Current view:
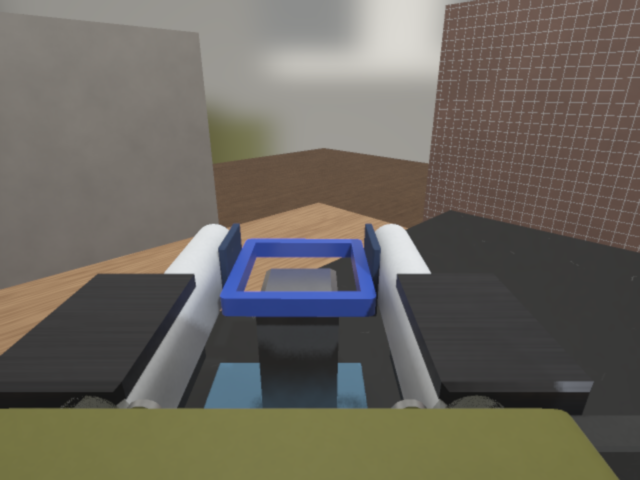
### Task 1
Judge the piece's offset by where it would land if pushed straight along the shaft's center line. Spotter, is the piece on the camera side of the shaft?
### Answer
Yes
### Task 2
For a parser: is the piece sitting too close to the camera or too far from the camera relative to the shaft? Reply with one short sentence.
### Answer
It is too close to the camera.
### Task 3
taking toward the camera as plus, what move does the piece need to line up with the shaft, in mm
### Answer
-1.3 mm
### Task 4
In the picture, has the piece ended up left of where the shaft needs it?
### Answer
No
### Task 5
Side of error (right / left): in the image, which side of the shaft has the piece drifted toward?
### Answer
Right
